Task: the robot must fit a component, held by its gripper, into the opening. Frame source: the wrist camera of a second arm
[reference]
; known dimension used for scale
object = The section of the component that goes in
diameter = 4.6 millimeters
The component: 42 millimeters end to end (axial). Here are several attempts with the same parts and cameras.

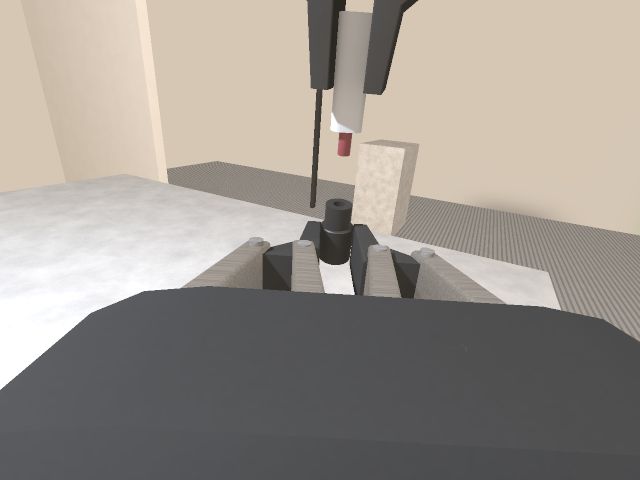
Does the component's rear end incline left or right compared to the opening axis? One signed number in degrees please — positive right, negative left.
0
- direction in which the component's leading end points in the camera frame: [-0.06, 0.85, 0.52]
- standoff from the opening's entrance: 20.0 mm

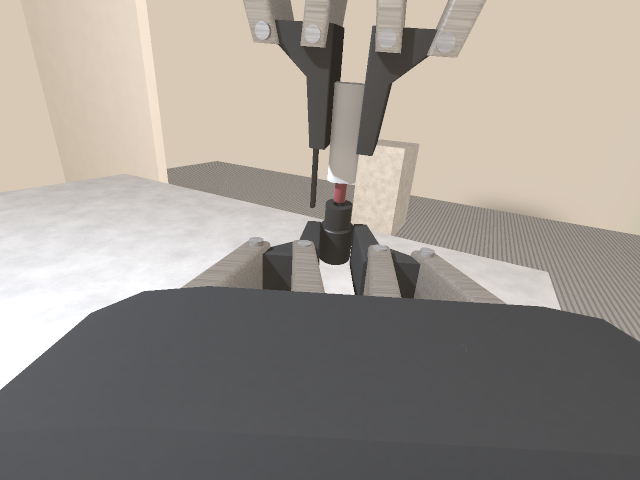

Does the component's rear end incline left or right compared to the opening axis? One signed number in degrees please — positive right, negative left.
0
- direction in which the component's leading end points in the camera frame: [-0.06, 0.85, 0.52]
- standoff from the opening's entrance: 1.4 mm

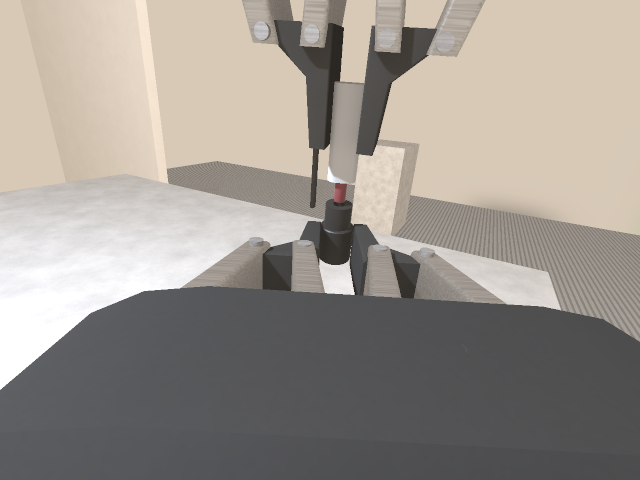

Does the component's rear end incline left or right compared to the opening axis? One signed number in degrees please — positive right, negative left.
0
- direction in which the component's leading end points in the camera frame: [-0.06, 0.85, 0.52]
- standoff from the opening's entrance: 1.5 mm

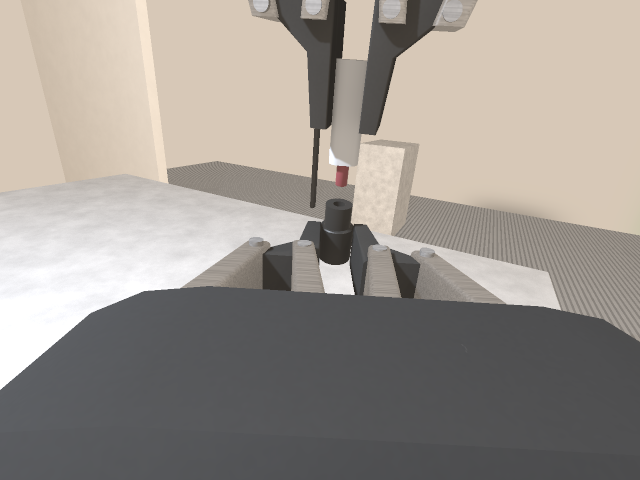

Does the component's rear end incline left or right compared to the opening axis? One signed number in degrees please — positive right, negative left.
0
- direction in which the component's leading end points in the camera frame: [-0.06, 0.85, 0.52]
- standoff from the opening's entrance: 8.1 mm

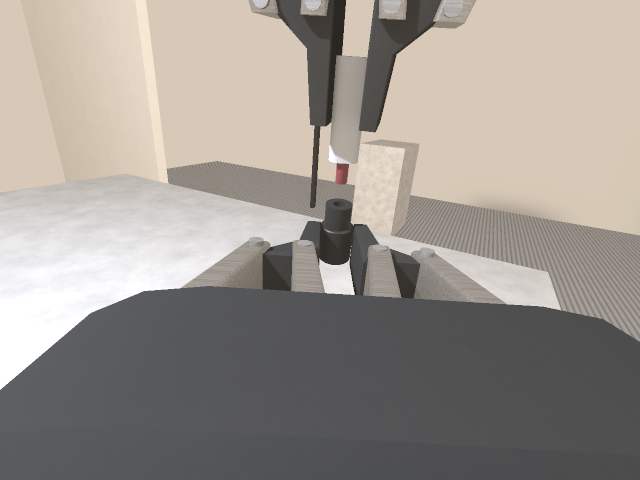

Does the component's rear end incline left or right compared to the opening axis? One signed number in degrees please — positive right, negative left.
0
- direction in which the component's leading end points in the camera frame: [-0.06, 0.85, 0.52]
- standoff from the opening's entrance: 9.0 mm

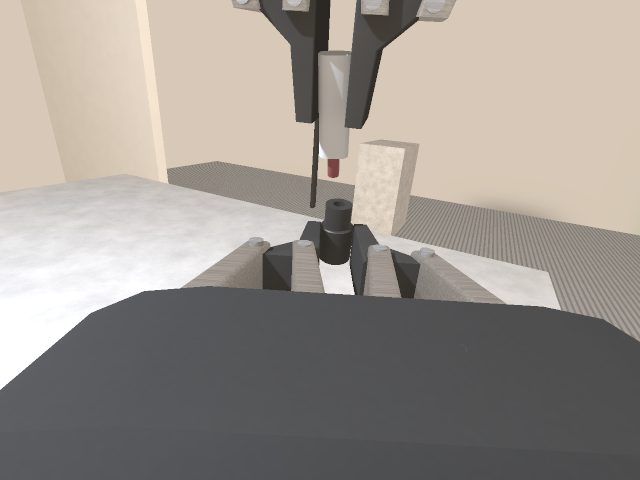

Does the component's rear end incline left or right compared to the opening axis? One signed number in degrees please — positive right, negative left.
-3
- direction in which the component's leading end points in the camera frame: [0.01, 0.75, 0.66]
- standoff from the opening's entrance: 10.4 mm

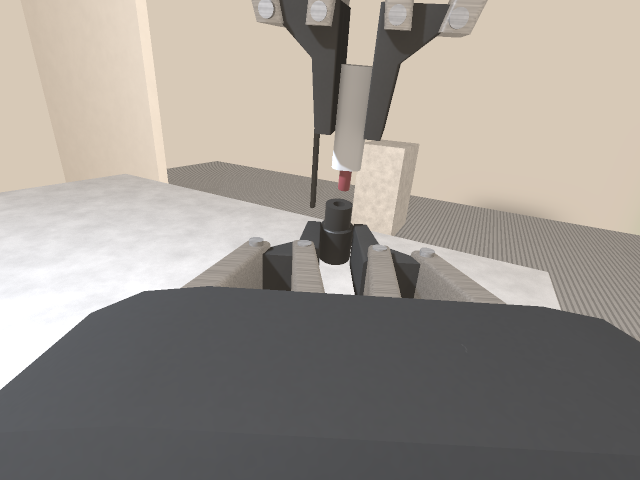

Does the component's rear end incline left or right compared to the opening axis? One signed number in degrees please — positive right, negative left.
1
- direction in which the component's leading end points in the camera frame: [-0.07, 0.84, 0.53]
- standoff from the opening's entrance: 6.7 mm
